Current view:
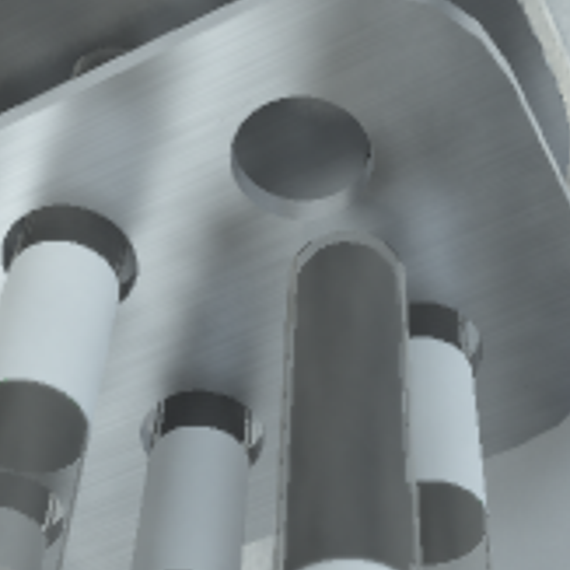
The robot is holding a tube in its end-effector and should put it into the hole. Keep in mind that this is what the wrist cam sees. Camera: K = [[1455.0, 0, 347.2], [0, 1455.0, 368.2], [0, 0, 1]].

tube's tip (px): (346, 274)
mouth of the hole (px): (301, 160)
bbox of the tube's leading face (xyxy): [294, 230, 399, 316]
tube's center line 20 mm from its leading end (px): (346, 410)
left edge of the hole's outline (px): (230, 158)
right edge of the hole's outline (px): (372, 162)
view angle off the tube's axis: 35°
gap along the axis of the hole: 10 mm
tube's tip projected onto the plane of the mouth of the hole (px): (346, 219)
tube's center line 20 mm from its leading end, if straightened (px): (346, 411)
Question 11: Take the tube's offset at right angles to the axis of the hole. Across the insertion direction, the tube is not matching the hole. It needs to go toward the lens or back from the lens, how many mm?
Toward the lens, 7 mm.
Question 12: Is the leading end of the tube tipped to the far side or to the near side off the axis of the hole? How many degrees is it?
0°
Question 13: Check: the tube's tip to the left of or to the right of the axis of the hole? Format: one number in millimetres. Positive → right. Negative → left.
5
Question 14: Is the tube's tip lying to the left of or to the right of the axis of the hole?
right
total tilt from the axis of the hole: 0°
